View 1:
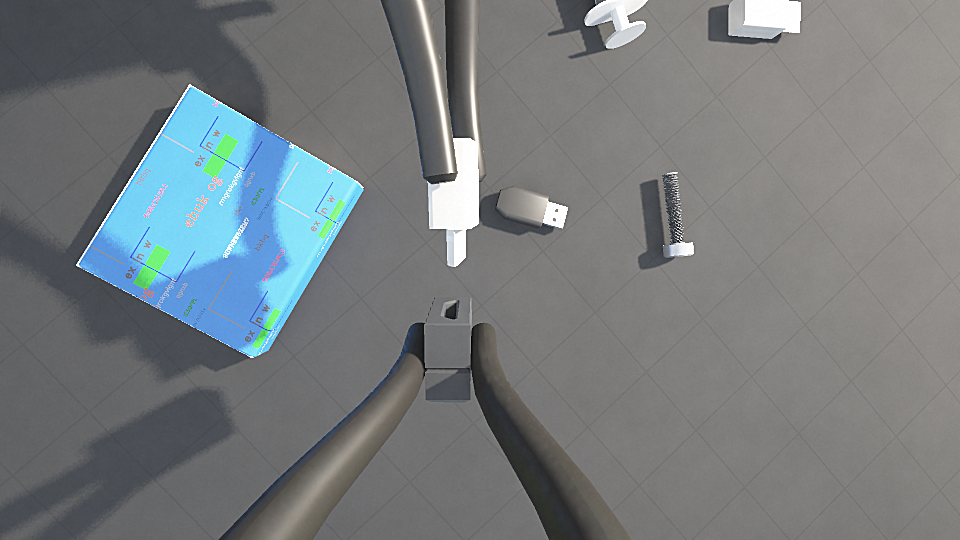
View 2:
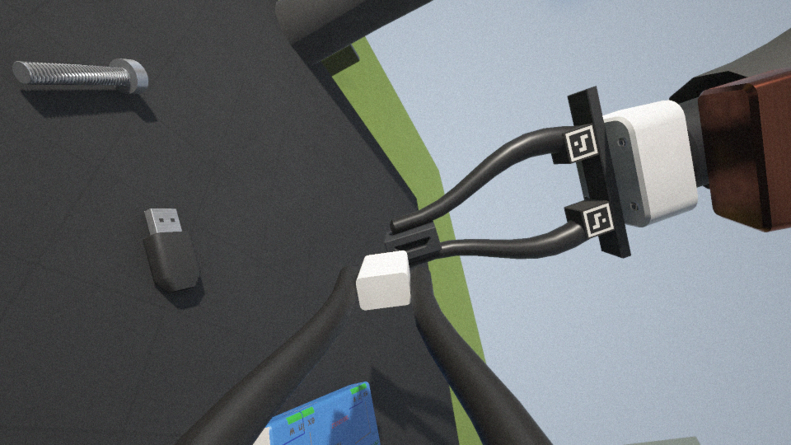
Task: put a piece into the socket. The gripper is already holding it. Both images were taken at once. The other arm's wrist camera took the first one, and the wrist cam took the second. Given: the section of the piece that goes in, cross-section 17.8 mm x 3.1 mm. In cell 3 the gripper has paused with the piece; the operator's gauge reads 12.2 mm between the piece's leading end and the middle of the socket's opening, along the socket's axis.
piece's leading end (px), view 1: (456, 261)
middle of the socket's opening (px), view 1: (450, 308)
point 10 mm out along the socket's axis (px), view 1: (450, 276)
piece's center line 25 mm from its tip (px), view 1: (454, 184)
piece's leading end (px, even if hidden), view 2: (388, 258)
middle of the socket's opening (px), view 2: (413, 246)
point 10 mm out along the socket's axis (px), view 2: (413, 251)
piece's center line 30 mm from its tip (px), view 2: (384, 283)
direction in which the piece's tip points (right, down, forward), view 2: [0.03, -0.21, 0.98]
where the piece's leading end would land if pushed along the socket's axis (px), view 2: (389, 250)
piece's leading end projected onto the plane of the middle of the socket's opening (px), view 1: (456, 298)
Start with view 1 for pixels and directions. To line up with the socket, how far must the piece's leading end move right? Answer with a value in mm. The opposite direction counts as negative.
-1.9
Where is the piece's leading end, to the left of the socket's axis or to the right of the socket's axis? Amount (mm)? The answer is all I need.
right, 1.9 mm
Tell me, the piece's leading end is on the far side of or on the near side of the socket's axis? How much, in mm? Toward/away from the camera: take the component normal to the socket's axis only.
far side, 12.1 mm
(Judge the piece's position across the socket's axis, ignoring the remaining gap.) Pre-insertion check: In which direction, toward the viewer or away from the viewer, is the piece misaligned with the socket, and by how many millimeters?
Away from the viewer, 12.1 mm
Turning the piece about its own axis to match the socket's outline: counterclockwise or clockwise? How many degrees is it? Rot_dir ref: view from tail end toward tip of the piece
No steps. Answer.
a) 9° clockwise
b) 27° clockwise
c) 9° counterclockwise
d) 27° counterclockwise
c
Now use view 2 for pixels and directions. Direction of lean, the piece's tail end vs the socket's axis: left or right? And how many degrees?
right, 1°
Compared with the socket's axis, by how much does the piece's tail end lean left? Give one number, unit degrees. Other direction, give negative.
-1
